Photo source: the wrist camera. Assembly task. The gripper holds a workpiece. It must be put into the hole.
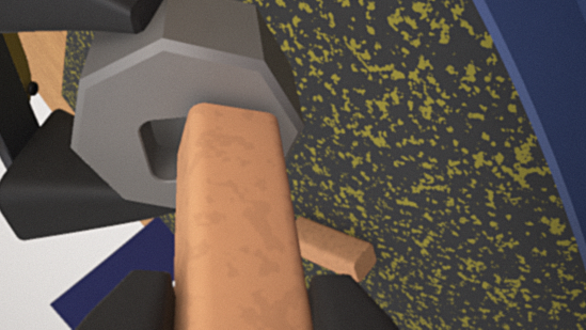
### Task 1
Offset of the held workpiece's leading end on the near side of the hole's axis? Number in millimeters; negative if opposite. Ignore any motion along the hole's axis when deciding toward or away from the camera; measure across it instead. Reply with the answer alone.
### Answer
5

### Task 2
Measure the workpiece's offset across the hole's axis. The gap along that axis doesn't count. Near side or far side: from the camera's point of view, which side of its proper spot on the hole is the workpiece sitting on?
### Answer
Near side

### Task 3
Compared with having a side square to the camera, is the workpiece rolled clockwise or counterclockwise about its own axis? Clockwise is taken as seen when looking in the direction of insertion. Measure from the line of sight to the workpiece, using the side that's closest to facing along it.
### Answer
Clockwise

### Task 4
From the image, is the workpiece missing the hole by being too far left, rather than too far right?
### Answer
No

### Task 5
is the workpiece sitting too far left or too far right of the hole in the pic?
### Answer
too far right

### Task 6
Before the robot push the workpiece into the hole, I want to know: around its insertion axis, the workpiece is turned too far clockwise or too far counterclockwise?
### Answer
Too far clockwise
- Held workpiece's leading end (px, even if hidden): (226, 139)
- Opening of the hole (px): (189, 151)
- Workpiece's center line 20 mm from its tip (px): (231, 213)
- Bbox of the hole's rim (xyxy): [136, 114, 237, 182]
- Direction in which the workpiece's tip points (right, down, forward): [-0.07, -0.56, 0.83]
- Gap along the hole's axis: 2 mm
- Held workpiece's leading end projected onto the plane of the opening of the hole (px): (226, 133)
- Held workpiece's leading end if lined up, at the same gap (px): (188, 156)
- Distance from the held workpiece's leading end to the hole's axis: 10 mm
